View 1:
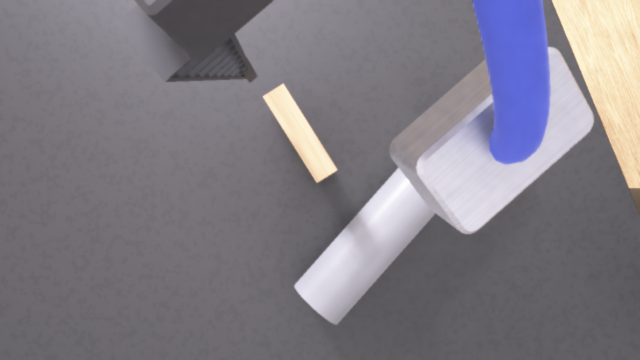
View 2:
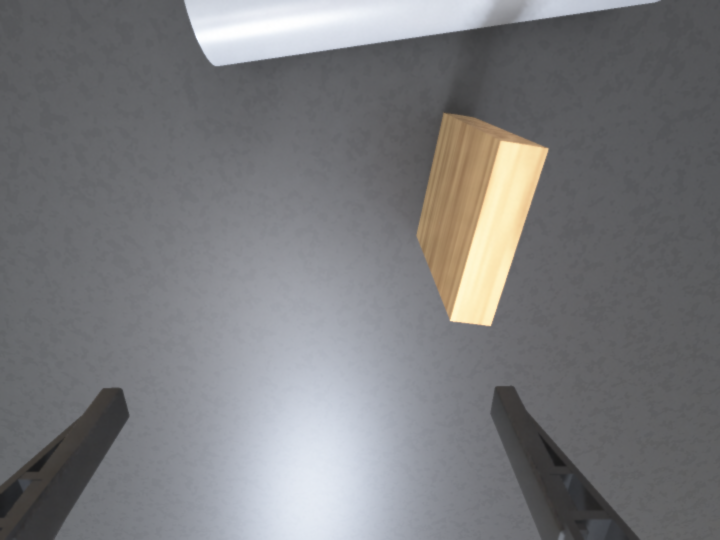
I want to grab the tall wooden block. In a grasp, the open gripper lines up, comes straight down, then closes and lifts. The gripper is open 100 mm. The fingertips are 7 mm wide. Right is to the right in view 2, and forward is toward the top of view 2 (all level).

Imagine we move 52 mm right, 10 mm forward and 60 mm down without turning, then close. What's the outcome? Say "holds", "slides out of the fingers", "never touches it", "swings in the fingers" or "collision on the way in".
holds

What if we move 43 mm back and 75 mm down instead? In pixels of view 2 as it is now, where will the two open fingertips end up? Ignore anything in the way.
[220, 363] and [433, 362]

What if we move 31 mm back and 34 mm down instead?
[187, 403] and [455, 402]
